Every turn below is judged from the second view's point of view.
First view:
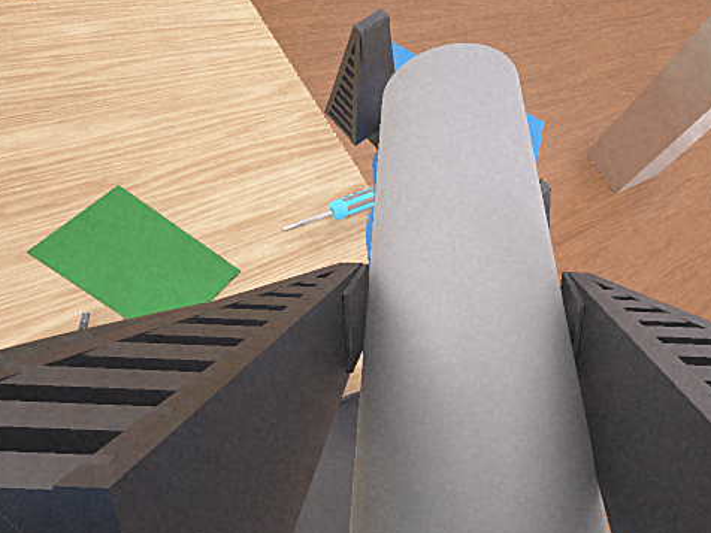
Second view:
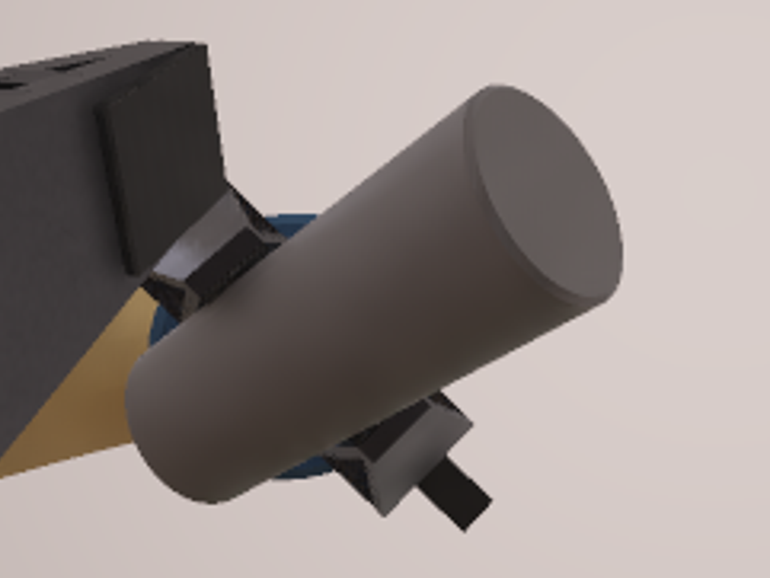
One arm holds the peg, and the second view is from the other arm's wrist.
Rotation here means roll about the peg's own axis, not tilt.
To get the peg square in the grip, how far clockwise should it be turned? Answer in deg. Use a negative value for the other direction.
-18

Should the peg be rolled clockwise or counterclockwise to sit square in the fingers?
counterclockwise
